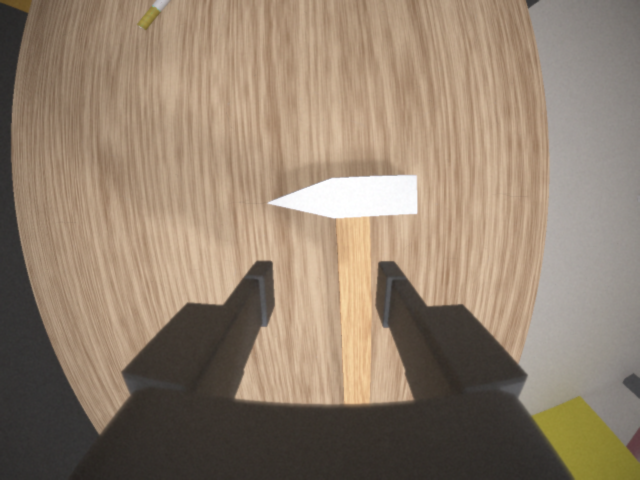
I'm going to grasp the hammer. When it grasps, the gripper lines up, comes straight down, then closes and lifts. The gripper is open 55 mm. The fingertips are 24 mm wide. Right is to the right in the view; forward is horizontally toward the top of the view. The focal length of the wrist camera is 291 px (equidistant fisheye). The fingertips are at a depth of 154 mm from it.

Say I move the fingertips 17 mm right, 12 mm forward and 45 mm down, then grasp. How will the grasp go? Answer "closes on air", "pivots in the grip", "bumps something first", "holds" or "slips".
holds

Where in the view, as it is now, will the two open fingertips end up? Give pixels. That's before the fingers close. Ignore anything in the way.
(309, 243) and (390, 243)

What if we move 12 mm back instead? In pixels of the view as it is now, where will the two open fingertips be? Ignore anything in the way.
(275, 304) and (375, 304)
